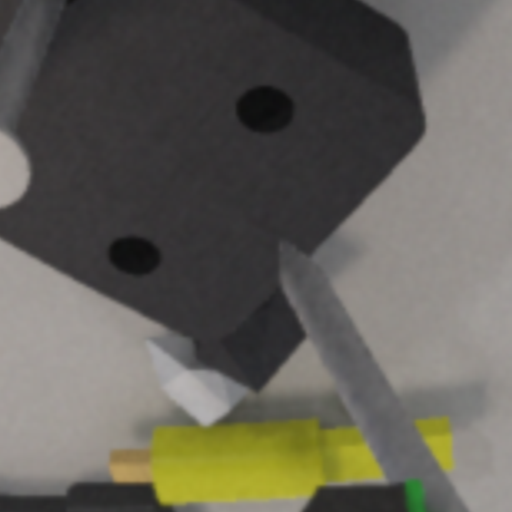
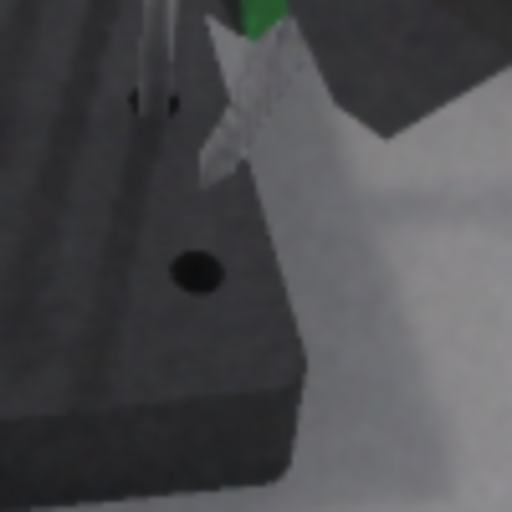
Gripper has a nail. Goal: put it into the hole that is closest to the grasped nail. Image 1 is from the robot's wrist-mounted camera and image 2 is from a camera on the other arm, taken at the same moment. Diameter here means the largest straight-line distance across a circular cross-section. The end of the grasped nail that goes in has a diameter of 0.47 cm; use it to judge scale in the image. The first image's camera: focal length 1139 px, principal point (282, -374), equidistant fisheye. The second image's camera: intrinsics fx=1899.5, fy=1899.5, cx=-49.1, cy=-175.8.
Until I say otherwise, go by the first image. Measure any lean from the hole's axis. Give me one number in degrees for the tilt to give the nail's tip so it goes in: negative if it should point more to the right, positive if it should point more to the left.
-18°
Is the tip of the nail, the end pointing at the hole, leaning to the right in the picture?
No
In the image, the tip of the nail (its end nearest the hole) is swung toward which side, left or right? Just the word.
left
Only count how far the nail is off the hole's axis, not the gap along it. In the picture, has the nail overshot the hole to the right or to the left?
It has overshot to the right.
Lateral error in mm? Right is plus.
2 mm
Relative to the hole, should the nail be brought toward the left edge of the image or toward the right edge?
It should be brought toward the left edge.
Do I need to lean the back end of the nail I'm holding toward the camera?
No.
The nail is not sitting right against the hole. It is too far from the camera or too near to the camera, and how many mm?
Too far from the camera, by 4 mm.
